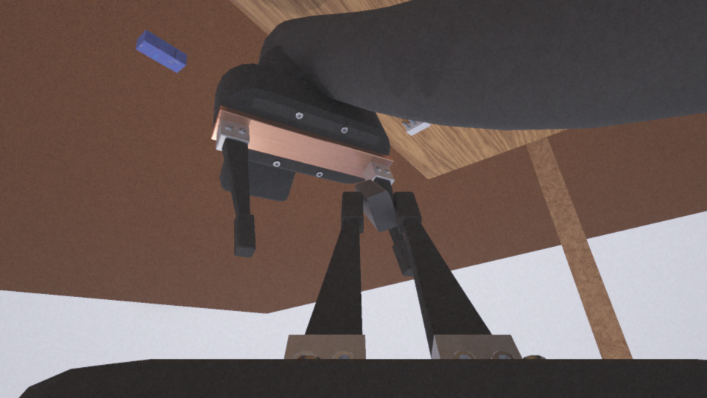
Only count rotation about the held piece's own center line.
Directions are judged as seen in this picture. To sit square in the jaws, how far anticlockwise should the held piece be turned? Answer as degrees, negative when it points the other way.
-20
